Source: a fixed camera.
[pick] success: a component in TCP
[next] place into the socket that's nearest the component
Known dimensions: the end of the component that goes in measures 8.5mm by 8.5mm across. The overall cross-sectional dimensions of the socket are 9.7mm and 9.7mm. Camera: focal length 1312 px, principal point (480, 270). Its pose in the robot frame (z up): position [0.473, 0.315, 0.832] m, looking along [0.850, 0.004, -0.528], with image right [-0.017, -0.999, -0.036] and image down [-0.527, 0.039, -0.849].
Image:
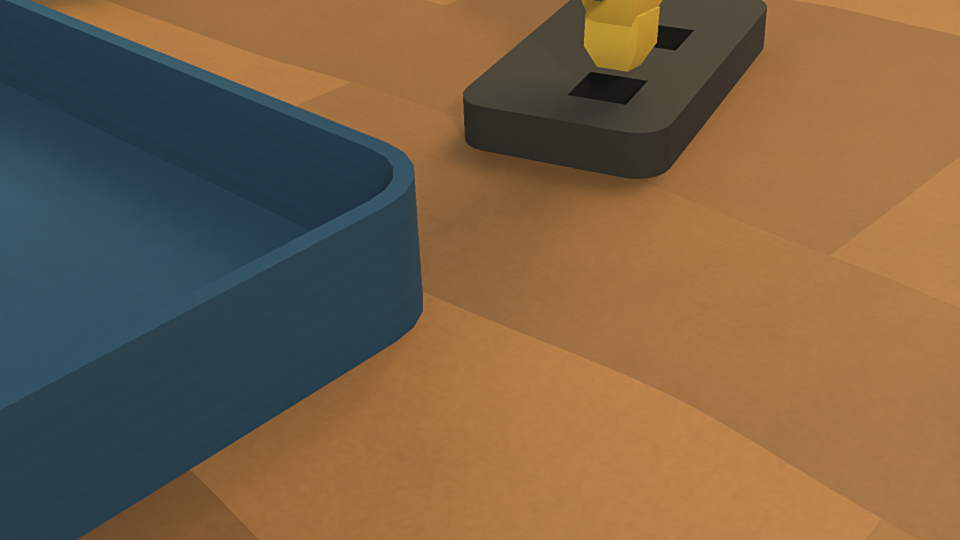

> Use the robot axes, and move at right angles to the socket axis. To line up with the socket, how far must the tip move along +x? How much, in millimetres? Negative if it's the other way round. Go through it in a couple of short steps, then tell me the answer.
Move right ≈ -1.6 mm, along [-0.11, -0.99, 0.00]
Move farther from the camera ≈ 0.7 mm, along [0.99, -0.11, 0.00]
x: -1.6 × -0.11 + 0.7 × 0.99 = 0.9 mm
=> 0.9
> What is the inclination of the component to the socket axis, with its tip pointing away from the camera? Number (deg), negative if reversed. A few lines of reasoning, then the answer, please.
Tip at (618, 65)
10 mm back along its center line: (623, 0)
If it were straight, that would be at (620, 3)
The difference has a component of 3.6 px farther from the camera
At about 2.37 px/mm, that's 3.6 / 2.37 = 1.5 mm
Its top leans asin(1.5 / 10) = 9° that way, so its tip points closer to the camera
=> -9
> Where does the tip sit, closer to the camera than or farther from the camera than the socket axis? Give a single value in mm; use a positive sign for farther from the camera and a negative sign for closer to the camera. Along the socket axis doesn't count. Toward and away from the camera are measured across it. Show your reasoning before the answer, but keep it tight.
Tip at (618, 65), socket at (607, 87)
Gap along the axis ≈ 4.0 mm
Pushed straight in, it lands at (618, 89)
Its miss has a component of 1.9 px closer to the camera
Scale that way ≈ 2.65 px/mm
Offset = 1.9 / 2.65 = 0.7 mm
=> -0.7
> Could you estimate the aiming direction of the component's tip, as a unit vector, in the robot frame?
[-0.14, 0.07, -0.99]
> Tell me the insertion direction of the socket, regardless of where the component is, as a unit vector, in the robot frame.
[0.00, 0.00, -1.00]
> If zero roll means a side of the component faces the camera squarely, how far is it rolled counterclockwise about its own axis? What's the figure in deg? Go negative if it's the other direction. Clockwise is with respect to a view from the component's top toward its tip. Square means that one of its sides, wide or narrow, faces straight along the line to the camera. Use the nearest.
-22
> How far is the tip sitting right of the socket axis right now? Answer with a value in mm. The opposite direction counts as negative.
1.6
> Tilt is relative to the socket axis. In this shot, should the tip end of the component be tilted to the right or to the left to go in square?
It should be tilted to the right.
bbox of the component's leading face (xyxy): [596, 59, 640, 71]
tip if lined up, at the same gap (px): (608, 63)
